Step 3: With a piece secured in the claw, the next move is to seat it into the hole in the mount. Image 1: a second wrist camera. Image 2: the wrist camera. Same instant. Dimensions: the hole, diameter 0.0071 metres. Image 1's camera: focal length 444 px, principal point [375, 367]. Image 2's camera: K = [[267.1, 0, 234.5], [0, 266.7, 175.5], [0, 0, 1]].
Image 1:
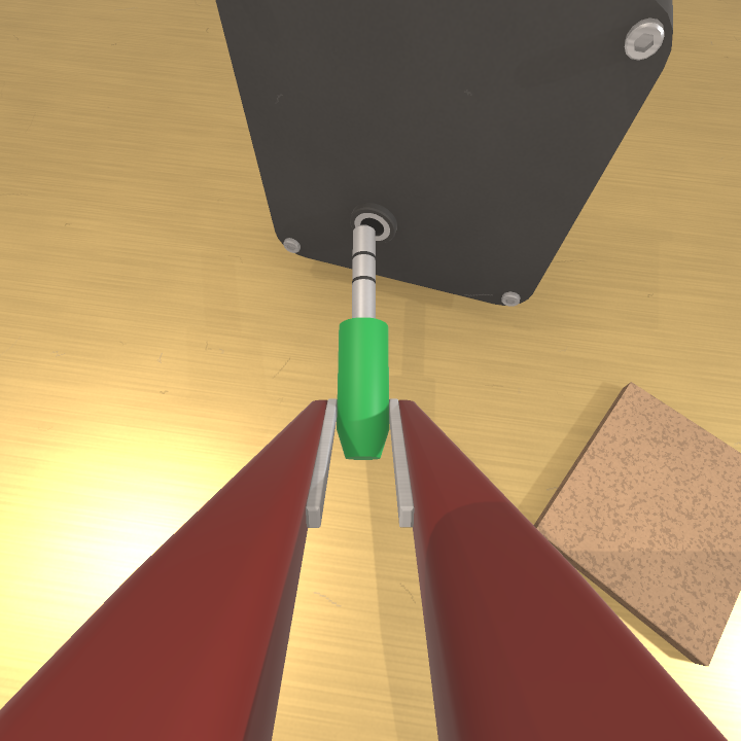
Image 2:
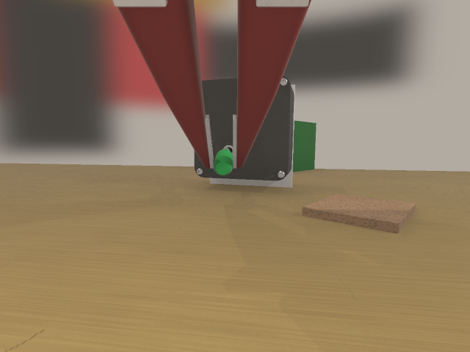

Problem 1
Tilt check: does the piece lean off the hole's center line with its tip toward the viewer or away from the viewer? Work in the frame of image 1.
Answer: toward

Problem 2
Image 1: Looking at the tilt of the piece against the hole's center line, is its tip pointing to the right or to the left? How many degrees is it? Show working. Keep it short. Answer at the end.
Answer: Tip at [364, 229]
50 mm back along its center line: [363, 401]
If it were straight, that would be at [303, 383]
The difference has a component of 63.2 px to the right
At about 4.1 px/mm, that's 63.2 / 4.1 = 15.4 mm
Its rear end leans asin(15.4 / 50) = 18° that way, so its tip points to the left
So: left, 18 degrees

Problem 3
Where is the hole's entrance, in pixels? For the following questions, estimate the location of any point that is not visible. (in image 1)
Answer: [372, 227]

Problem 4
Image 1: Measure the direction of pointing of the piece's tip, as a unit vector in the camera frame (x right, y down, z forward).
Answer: [0.00, -0.95, 0.30]

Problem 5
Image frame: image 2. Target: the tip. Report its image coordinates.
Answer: [225, 150]

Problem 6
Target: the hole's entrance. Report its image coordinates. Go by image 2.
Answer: [228, 151]

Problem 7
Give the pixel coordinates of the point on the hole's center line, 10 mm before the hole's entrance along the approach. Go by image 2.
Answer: [224, 151]

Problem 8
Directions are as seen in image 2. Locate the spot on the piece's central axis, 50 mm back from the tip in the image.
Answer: [223, 163]

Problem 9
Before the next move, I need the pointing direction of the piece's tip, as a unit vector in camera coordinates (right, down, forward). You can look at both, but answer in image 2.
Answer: [0.00, -0.26, 0.96]

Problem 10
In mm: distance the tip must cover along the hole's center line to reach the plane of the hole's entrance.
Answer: 1.7 mm

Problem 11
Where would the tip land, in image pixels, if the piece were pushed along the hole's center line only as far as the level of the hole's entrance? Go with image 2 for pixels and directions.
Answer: [226, 150]

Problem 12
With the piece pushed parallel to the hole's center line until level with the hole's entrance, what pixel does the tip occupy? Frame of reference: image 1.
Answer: [365, 225]

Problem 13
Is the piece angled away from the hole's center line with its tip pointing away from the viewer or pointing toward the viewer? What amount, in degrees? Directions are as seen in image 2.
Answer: away, 16 degrees

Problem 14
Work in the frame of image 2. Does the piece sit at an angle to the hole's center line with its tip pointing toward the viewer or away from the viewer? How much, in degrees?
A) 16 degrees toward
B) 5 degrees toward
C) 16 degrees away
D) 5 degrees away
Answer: C
